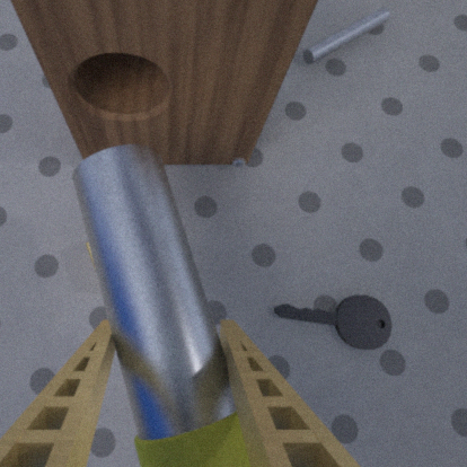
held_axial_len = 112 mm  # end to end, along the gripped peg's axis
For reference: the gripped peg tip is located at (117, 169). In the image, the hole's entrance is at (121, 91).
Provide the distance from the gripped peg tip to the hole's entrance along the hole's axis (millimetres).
33 mm
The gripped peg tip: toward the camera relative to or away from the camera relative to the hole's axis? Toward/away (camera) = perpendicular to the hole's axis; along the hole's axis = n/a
toward
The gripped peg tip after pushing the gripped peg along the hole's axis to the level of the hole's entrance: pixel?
(121, 79)
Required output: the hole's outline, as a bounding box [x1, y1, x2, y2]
[73, 57, 168, 118]
